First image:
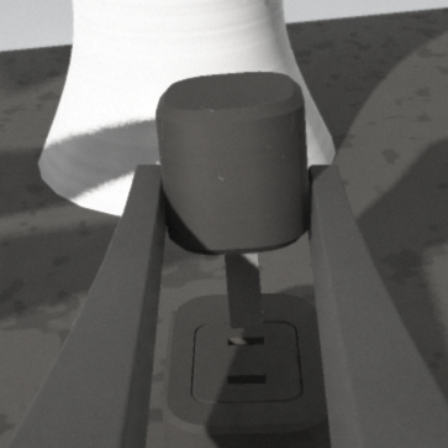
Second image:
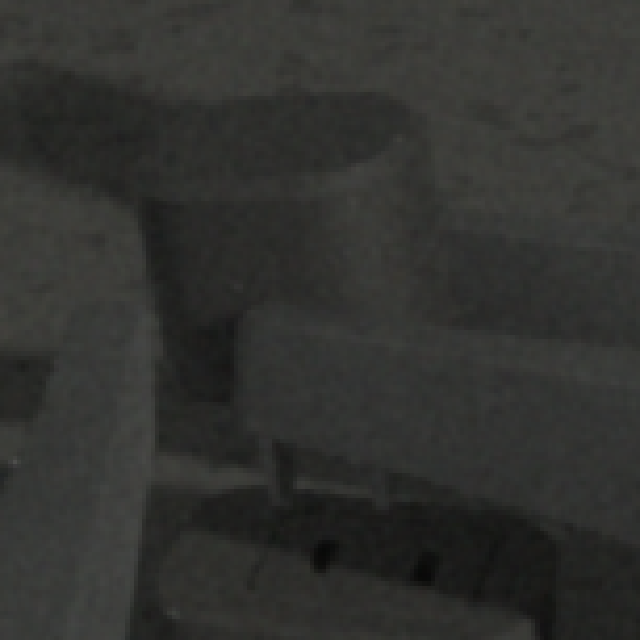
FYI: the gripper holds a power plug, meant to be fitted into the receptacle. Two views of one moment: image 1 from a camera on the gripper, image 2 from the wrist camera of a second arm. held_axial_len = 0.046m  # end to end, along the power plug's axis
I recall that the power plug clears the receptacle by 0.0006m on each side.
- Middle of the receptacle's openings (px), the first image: (246, 359)
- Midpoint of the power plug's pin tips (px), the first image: (246, 312)
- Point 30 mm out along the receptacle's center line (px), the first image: (242, 228)
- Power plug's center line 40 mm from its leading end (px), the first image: (231, 119)
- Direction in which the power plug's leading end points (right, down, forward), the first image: [0.08, 0.94, 0.34]
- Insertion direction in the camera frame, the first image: [0.03, 0.89, 0.45]
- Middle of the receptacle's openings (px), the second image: (374, 562)
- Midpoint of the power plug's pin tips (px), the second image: (336, 495)
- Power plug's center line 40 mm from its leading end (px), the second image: (284, 182)
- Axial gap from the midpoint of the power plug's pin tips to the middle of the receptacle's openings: 8.3 mm
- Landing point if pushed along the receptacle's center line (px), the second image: (336, 556)
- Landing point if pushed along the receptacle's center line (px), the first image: (247, 345)
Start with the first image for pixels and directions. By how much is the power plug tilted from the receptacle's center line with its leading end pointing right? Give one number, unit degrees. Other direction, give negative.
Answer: 2.5
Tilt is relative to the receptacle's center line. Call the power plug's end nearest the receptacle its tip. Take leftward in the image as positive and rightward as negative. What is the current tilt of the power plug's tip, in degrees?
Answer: -2.5°
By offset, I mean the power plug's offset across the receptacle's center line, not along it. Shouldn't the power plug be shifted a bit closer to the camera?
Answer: Yes
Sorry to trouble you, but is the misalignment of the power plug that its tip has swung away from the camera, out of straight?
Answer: No
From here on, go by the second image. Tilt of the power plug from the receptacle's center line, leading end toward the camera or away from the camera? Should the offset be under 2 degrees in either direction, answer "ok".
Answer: ok
